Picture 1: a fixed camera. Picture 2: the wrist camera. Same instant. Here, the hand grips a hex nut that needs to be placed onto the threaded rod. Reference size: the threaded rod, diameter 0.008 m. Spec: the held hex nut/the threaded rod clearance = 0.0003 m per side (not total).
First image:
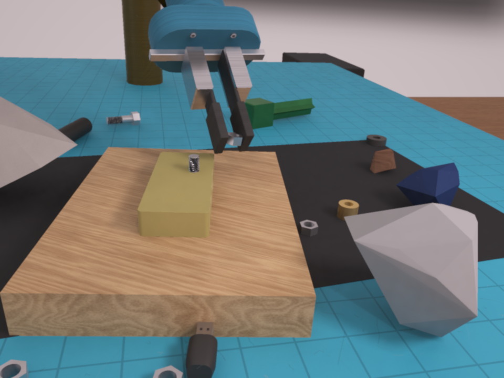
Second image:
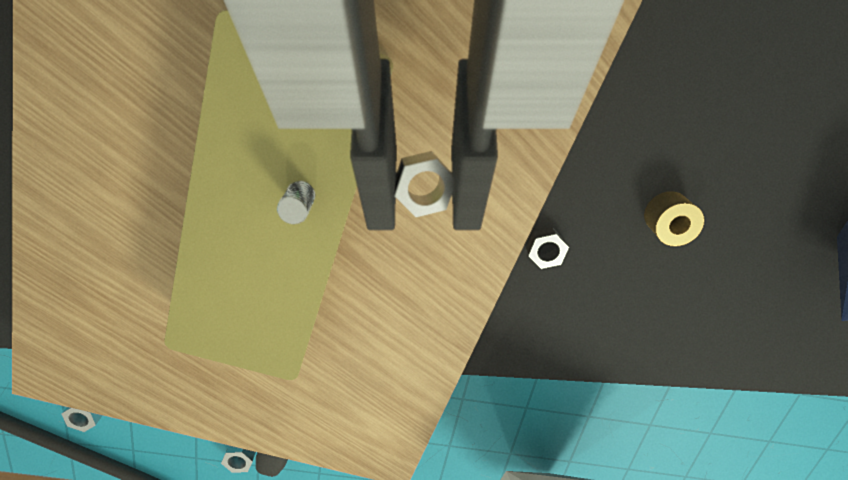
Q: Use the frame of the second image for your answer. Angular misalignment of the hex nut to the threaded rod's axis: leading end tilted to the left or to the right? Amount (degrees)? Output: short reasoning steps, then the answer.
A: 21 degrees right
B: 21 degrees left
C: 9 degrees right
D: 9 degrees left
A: Leading end at (421, 178)
10 mm back along its center line: (428, 193)
If it were straight, that would be at (421, 194)
The difference has a component of 6.8 px to the right
At about 4.4 px/mm, that's 6.8 / 4.4 = 1.5 mm
Its tail end leans asin(1.5 / 10) = 9° that way, so its leading end points to the left
=> D
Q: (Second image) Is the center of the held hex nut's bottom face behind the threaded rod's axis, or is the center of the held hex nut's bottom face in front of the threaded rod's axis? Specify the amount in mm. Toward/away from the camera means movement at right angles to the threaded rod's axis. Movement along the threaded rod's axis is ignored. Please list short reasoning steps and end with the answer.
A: The second image: leading end at (421, 178), threaded rod at (291, 211)
The first image: leading end at (232, 143), threaded rod at (193, 155)
Let g be the gap along the axis, d the offset away from the second image's camera, and s the offset to the right in the second image
s ≈ 28.1 mm
In the second image it looks -21.7 mm out along the axis: 0.45 g + 0.87 d - 0.2 s = -21.7
In the first image it looks 9.8 mm out along the axis: 0.94 g - 0.34 d - 0.03 s = 9.8
Solving: g = 3.9 mm, d = -20.5 mm
=> 20.5 mm in front
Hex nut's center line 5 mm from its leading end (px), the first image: (233, 137)
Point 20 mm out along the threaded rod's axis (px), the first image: (193, 129)
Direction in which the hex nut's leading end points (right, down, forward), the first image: [-0.20, 0.91, 0.35]
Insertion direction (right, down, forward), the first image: [-0.05, 0.91, 0.41]
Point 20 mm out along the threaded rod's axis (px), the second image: (272, 246)
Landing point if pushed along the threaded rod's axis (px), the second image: (421, 173)
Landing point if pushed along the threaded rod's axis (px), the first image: (232, 147)
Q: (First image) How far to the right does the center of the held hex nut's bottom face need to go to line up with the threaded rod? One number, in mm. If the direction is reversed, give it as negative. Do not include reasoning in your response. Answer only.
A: -28.7
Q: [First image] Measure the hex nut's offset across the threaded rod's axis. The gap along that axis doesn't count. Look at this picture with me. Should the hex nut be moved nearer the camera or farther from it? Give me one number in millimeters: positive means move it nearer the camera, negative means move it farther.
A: +19.8 mm
